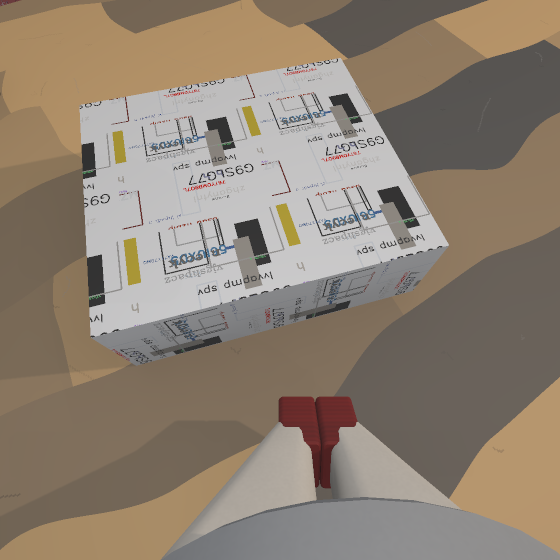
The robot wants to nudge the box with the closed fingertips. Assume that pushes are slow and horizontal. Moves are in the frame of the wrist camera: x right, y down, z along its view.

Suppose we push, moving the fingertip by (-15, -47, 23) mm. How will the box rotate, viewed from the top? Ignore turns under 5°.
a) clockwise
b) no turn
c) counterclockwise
b
